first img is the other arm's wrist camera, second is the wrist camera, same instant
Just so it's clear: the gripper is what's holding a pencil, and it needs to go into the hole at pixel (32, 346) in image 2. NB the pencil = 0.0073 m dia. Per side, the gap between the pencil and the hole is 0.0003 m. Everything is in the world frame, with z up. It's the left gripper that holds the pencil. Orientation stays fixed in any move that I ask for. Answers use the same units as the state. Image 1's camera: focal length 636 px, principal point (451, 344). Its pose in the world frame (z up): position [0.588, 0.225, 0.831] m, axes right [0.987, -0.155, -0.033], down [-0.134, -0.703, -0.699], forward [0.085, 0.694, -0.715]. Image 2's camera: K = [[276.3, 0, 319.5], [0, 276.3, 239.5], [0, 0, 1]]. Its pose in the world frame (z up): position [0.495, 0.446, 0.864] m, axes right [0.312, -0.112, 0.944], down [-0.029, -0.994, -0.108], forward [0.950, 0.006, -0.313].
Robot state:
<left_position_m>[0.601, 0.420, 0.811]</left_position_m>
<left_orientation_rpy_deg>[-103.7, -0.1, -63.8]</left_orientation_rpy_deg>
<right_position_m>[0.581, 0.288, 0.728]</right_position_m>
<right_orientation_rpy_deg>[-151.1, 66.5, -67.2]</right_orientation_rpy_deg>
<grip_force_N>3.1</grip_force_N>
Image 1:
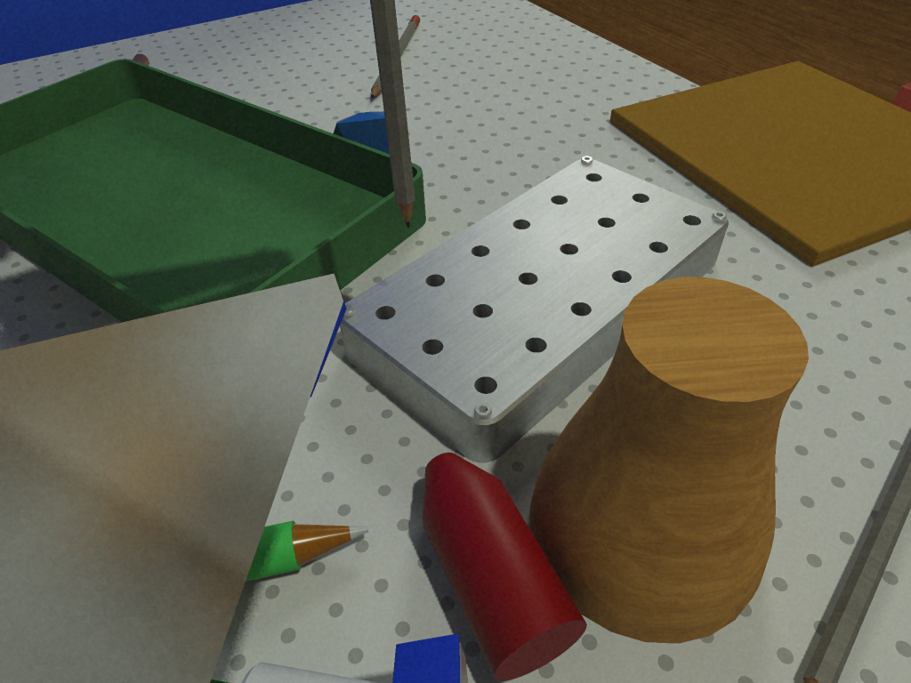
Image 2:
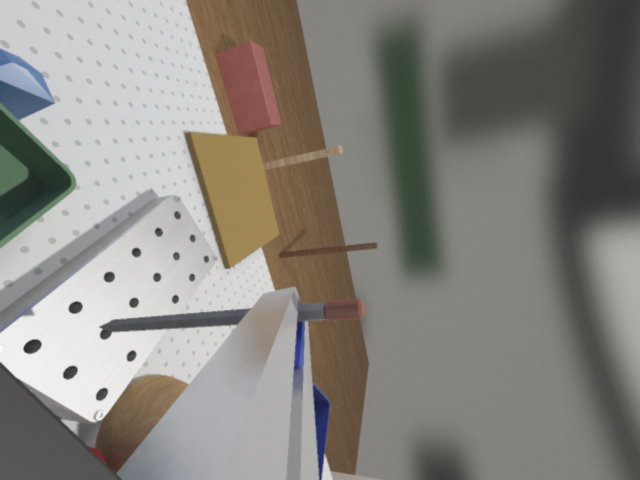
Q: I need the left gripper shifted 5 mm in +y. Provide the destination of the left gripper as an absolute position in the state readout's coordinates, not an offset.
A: [0.601, 0.425, 0.811]
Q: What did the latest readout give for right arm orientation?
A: [-151.1, 66.5, -67.2]
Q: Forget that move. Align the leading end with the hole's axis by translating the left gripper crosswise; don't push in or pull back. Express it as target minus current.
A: [-0.012, -0.006, 0.000]
